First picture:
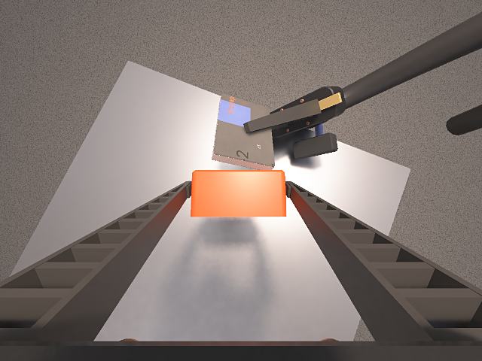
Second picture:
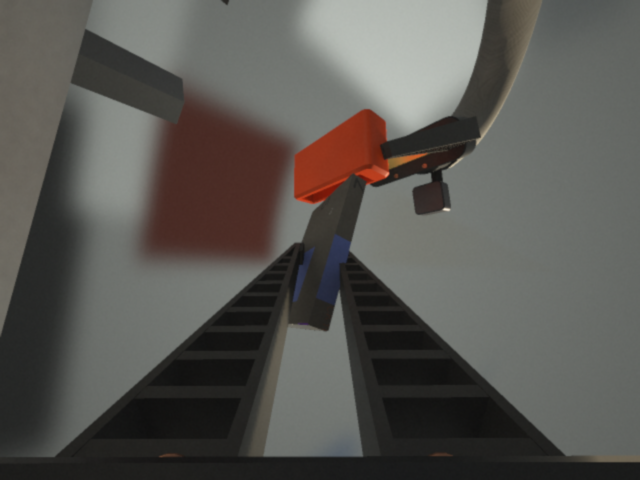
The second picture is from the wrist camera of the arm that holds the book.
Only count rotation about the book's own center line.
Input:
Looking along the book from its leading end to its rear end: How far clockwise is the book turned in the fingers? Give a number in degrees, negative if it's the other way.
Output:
-27
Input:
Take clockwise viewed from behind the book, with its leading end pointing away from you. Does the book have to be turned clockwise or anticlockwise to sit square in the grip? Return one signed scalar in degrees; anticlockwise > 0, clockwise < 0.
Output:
27
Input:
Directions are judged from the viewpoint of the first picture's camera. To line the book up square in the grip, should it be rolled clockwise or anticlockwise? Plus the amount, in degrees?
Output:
27 degrees clockwise
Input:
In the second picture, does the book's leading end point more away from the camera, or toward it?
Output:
away
